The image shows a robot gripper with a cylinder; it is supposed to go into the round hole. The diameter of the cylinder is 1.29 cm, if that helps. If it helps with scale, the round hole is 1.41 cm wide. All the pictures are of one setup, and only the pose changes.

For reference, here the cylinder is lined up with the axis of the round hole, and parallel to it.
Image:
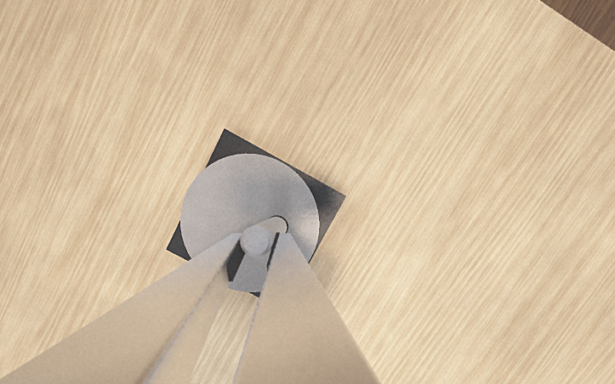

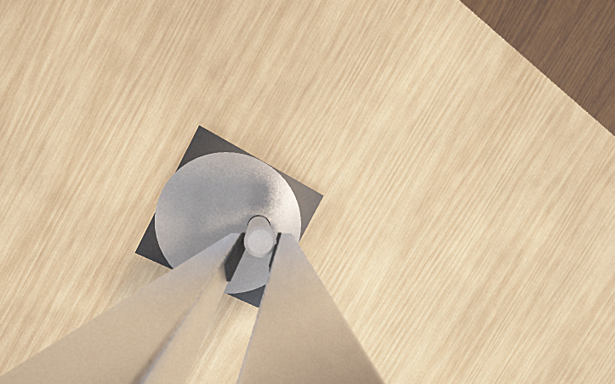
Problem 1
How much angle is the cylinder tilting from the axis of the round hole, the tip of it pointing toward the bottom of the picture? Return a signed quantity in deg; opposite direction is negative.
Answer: 0

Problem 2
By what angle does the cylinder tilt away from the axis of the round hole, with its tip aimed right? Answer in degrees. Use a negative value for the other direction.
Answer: 0

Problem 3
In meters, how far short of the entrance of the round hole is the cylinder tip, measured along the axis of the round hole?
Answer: Can't tell exactly from nearly end-on: probably 0.000 to 0.019 m. A look from the side would help.

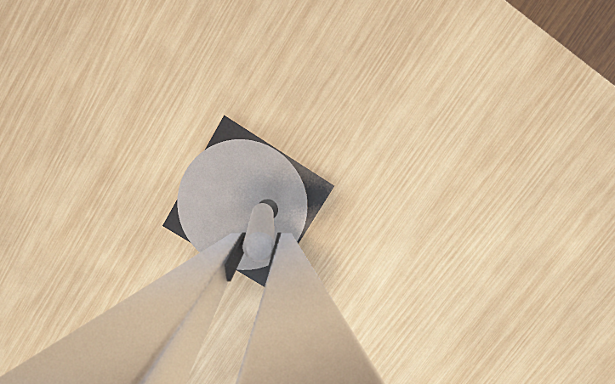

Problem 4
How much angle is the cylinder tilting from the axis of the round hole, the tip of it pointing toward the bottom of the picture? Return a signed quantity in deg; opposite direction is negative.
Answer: -9

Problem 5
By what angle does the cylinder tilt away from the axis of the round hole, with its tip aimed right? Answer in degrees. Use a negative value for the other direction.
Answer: -8

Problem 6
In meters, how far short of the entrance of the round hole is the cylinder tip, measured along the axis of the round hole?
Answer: Can't tell exactly from nearly end-on: probably 0.014 to 0.037 m. A look from the side would help.

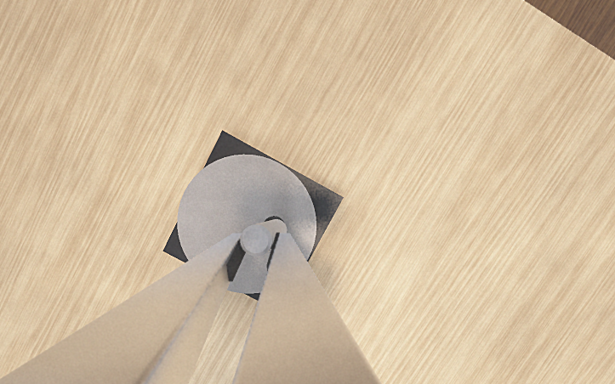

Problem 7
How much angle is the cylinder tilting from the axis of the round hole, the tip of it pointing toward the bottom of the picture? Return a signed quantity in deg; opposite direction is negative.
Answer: 0

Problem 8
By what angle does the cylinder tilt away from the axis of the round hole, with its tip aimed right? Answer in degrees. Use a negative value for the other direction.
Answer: 0

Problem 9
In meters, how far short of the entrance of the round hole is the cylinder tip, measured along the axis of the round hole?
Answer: Can't tell exactly from nearly end-on: probably 0.000 to 0.018 m. A look from the side would help.

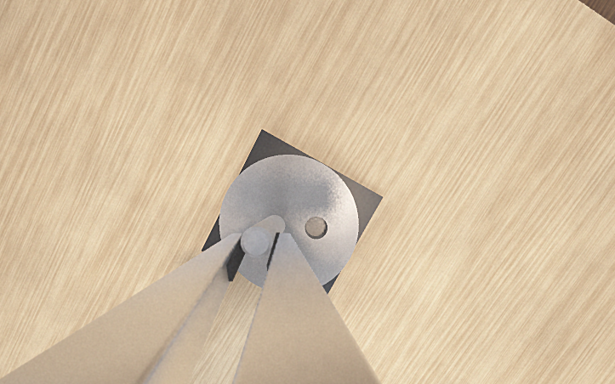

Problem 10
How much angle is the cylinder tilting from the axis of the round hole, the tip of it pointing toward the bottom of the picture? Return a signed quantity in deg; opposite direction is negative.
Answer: -1

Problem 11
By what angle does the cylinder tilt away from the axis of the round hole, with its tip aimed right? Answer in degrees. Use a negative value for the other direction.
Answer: -1

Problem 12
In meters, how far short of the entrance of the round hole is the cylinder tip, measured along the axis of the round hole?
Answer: Can't tell exactly from nearly end-on: probably 0.000 to 0.017 m. A look from the side would help.

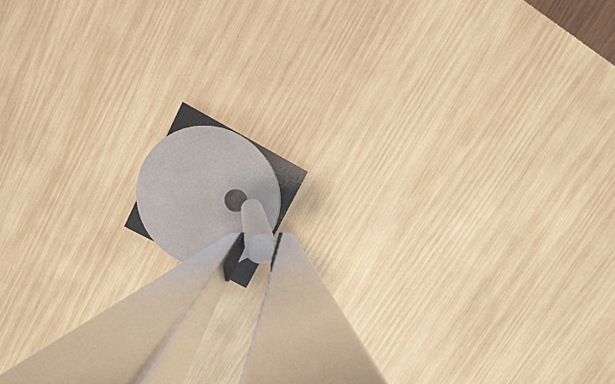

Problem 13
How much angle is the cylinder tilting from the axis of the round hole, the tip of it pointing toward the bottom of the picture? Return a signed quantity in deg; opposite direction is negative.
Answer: -12

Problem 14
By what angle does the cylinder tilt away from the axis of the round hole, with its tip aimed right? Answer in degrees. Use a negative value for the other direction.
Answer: -12

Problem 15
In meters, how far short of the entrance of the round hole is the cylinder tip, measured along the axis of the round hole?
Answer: Can't tell exactly from nearly end-on: probably 0.002 to 0.023 m. A look from the side would help.

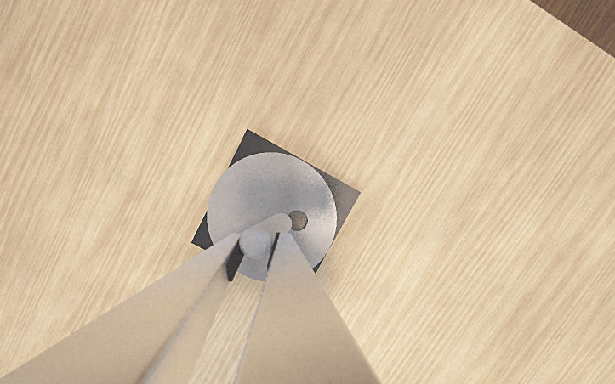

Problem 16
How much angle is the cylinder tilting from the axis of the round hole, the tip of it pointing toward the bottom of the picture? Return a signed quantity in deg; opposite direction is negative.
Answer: -2

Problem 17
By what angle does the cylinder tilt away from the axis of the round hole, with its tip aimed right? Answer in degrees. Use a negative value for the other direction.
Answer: 3

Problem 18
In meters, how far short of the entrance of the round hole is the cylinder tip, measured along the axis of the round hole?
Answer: Can't tell exactly from nearly end-on: probably 0.012 to 0.034 m. A look from the side would help.

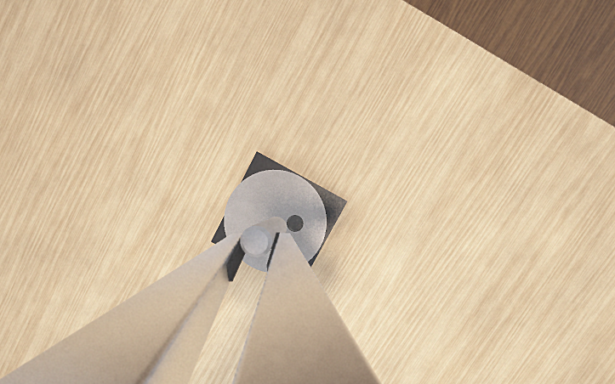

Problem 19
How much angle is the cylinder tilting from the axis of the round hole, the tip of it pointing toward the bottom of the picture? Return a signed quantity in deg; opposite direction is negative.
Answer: -3

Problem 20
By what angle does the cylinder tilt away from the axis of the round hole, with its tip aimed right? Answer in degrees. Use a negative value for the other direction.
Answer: -2

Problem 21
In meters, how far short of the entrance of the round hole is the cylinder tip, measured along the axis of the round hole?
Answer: Can't tell exactly from nearly end-on: probably 0.063 to 0.091 m. A look from the side would help.
